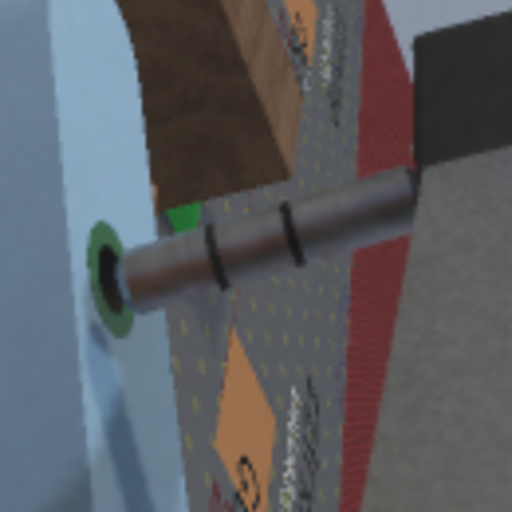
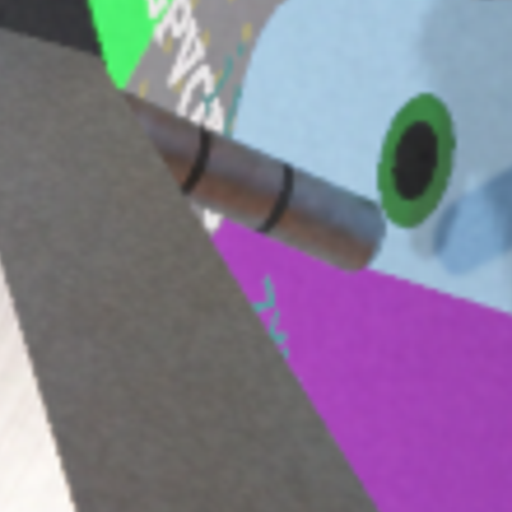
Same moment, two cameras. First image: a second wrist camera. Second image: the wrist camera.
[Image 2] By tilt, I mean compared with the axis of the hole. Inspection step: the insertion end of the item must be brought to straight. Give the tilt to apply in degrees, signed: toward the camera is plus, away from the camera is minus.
-5.6°
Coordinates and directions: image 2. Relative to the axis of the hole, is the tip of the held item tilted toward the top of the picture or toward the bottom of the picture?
Down
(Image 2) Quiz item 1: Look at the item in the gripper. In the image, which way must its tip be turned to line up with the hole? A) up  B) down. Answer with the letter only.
A
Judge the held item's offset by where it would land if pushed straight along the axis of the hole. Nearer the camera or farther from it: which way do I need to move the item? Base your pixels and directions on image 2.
Farther from it.
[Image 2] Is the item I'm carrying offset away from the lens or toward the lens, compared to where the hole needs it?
It's offset toward the lens.
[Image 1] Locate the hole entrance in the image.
(111, 279)
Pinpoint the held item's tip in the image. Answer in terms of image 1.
(123, 285)
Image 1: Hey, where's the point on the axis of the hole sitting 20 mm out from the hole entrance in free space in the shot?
(299, 233)
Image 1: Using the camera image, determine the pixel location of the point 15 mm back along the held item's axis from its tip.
(273, 239)
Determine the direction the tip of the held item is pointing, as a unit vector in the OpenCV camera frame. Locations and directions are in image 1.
[-0.96, 0.28, -0.03]
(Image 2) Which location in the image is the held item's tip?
(371, 241)
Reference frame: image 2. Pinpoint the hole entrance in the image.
(415, 160)
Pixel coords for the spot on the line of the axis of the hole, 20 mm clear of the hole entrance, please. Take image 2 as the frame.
(204, 101)
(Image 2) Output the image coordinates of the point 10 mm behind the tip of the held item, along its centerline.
(263, 193)
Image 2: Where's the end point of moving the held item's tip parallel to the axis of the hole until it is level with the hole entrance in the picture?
(415, 253)
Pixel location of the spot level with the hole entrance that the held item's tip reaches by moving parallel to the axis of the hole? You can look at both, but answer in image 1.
(83, 295)
